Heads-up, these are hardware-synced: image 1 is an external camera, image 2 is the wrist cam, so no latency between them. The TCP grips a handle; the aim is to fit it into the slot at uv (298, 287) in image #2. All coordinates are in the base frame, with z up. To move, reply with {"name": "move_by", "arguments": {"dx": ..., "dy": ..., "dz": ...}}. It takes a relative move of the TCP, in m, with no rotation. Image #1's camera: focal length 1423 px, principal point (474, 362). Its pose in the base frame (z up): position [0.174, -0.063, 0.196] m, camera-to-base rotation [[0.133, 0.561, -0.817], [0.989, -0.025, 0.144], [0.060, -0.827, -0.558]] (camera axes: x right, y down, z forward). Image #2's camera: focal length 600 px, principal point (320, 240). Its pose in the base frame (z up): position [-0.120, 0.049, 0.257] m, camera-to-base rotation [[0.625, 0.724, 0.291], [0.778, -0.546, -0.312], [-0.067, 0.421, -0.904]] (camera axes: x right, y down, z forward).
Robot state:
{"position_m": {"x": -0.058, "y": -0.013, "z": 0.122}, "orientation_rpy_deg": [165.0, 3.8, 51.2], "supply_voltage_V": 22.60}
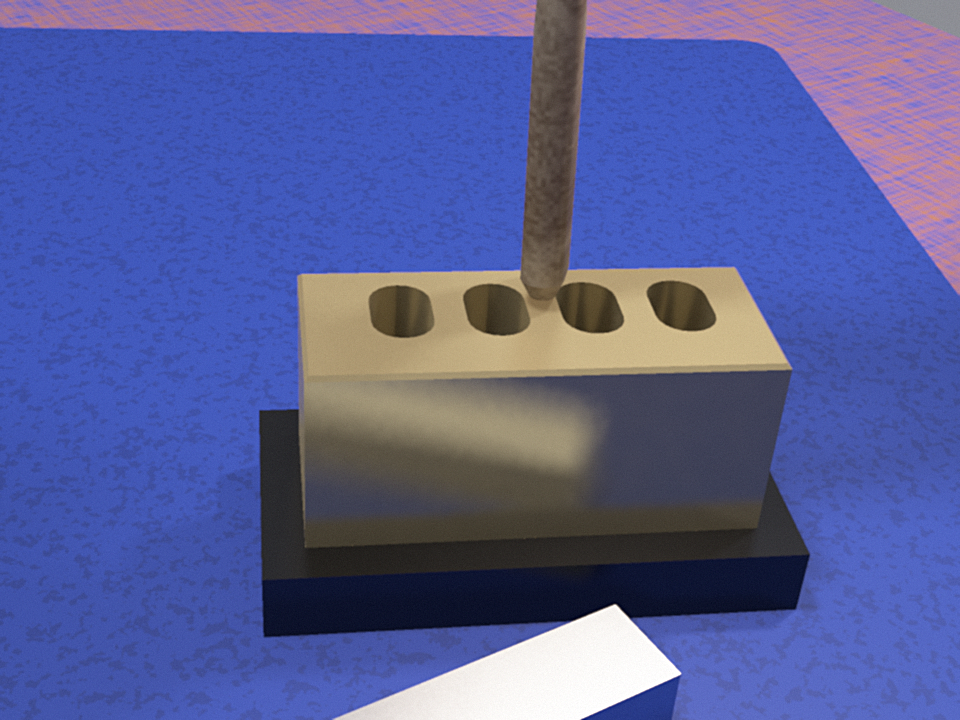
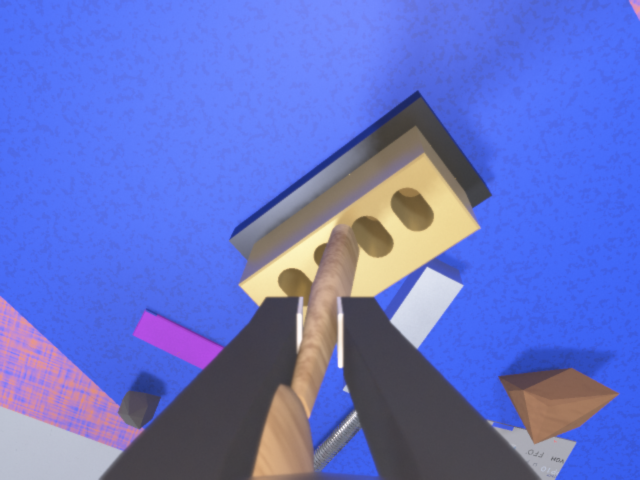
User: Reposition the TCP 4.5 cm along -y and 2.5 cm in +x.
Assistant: {"name": "move_by", "arguments": {"dx": 0.025, "dy": -0.045, "dz": 0.000}}
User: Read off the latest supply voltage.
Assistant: 22.60 V
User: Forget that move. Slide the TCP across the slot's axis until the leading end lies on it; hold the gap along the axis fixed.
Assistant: {"name": "move_by", "arguments": {"dx": 0.005, "dy": -0.027, "dz": 0.000}}
